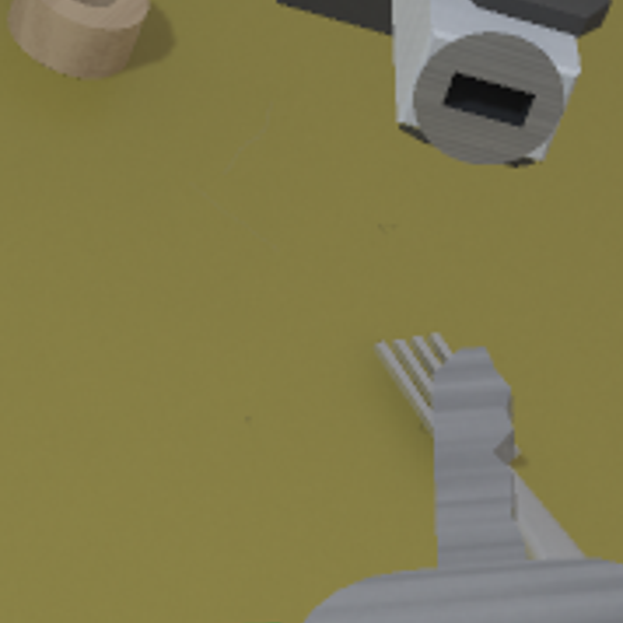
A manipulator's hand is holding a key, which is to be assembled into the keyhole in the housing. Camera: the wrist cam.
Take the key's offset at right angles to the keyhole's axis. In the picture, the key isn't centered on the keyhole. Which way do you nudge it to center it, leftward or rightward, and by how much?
Rightward, 3.0 mm
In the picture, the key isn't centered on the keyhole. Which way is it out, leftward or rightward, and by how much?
Leftward, 3.0 mm
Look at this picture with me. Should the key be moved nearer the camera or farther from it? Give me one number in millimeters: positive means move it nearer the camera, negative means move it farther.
+7.6 mm
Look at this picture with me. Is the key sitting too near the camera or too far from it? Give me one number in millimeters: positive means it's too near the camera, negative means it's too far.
-7.6 mm
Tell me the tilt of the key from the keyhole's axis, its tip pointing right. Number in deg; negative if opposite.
0.8
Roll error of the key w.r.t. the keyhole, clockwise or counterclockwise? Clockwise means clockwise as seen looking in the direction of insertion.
Counterclockwise
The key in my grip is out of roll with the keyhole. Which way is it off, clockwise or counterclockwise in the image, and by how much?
Counterclockwise, by 23.7°.
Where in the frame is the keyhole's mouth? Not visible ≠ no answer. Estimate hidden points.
[488, 99]
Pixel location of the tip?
[473, 361]
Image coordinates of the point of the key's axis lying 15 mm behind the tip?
[480, 489]
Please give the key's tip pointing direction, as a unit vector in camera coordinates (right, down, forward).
[-0.04, -0.69, 0.72]
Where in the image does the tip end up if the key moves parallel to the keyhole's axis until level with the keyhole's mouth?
[459, 182]
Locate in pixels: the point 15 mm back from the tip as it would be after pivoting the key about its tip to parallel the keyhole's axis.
[483, 488]
